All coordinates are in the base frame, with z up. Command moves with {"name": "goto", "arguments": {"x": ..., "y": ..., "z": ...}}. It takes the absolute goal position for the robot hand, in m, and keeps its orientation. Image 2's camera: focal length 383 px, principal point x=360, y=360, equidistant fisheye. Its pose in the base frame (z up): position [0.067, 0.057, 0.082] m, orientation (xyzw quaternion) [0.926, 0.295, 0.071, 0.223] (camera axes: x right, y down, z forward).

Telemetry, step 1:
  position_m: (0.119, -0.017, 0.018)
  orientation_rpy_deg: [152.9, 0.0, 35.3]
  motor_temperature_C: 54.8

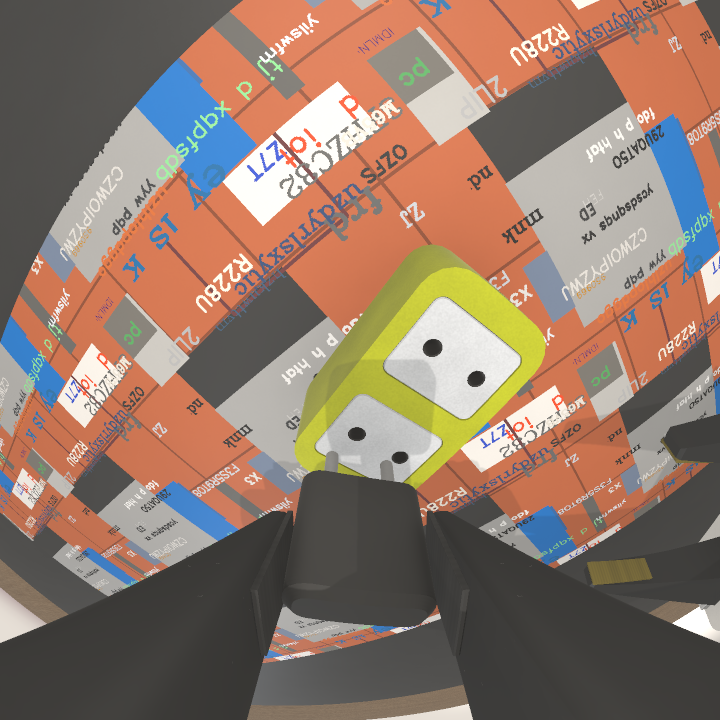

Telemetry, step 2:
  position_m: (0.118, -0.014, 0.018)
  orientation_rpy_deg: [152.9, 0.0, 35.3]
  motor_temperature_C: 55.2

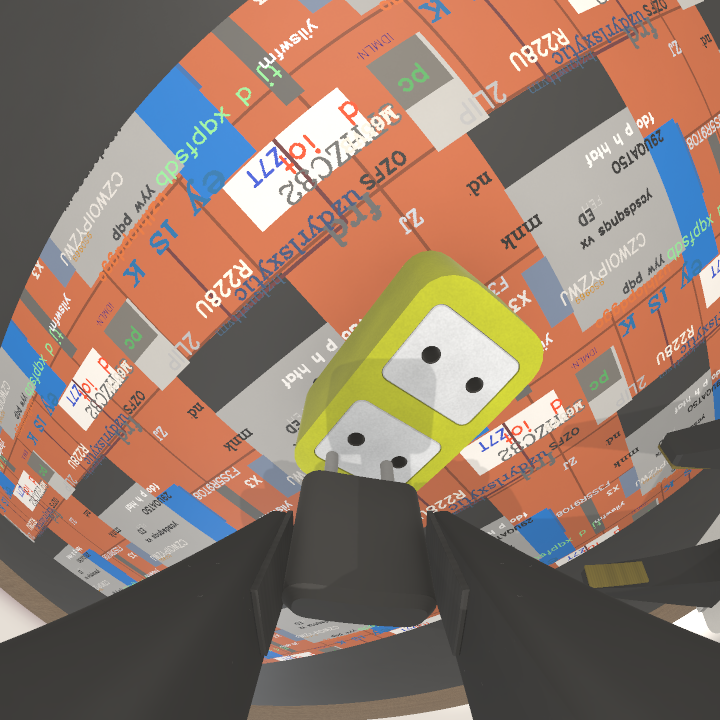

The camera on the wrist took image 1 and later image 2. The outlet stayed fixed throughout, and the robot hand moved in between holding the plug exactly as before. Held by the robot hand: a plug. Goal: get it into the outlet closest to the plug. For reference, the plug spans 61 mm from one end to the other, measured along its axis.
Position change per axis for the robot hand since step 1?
(-0.001, 0.003, 0.000)
